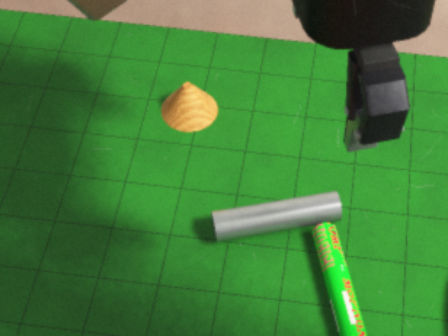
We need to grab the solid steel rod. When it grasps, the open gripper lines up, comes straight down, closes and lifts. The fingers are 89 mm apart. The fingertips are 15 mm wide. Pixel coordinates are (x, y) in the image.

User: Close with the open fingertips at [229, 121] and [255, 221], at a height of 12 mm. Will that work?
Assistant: No.
